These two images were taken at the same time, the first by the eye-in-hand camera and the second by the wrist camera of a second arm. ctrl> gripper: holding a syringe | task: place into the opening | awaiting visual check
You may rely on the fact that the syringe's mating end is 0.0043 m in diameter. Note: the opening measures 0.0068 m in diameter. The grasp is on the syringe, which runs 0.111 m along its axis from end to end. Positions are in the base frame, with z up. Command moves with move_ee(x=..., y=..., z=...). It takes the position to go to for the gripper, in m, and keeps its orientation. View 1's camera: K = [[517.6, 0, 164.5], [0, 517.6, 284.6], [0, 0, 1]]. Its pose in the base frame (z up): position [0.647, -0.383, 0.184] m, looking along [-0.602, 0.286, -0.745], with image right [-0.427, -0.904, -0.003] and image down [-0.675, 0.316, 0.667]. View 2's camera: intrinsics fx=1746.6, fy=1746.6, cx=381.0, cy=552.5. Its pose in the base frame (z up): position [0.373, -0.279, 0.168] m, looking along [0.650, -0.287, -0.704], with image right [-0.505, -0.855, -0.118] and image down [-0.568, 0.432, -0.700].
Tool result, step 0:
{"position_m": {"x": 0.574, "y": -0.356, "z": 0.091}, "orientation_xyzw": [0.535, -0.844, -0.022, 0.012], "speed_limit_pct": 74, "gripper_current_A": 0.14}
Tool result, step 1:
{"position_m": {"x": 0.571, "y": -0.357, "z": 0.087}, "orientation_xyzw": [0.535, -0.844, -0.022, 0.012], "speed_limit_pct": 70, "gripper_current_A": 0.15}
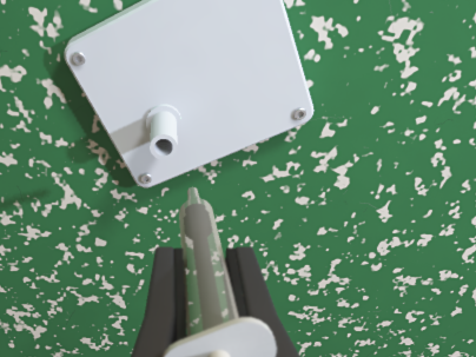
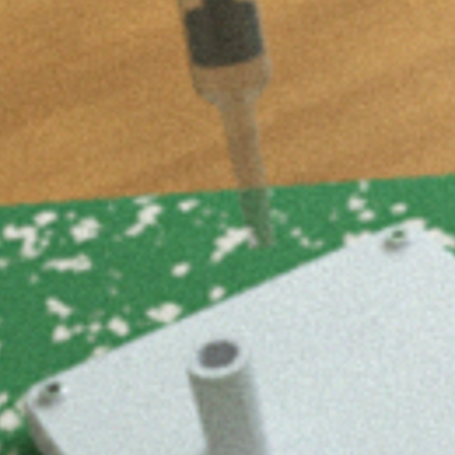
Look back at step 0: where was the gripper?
{"x": 0.574, "y": -0.356, "z": 0.091}
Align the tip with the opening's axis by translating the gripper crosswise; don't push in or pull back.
move_ee(x=0.580, y=-0.350, z=0.087)
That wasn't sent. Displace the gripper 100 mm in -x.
move_ee(x=0.471, y=-0.357, z=0.087)
